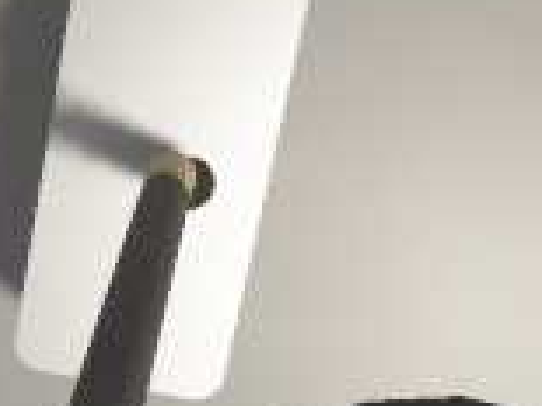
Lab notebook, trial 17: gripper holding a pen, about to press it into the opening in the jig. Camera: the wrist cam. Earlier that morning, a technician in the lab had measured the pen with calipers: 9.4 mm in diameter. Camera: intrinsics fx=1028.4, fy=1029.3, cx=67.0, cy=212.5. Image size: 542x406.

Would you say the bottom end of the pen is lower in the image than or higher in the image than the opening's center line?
higher
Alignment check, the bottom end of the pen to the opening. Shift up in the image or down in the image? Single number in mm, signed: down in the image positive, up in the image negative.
3
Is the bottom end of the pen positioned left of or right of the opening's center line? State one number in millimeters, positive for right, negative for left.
-3
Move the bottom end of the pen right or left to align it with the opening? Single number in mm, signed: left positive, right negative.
-3
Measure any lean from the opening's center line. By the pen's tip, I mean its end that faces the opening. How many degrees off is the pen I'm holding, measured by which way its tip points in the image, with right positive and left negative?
7°
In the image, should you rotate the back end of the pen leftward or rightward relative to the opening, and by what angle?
Rightward, 7°
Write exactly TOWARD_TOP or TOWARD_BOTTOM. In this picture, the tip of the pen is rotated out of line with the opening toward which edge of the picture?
TOWARD_TOP
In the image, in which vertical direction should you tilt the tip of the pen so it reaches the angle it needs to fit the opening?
Down
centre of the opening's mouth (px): (187, 183)
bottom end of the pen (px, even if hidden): (172, 170)
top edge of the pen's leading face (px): (172, 153)
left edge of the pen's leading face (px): (153, 169)
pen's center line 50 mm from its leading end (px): (138, 291)
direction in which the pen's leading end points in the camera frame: [0.19, -0.41, 0.89]
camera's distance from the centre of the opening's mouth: 20.7 cm
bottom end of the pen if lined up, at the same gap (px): (188, 185)
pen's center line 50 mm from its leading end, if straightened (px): (178, 242)
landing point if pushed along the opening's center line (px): (172, 168)
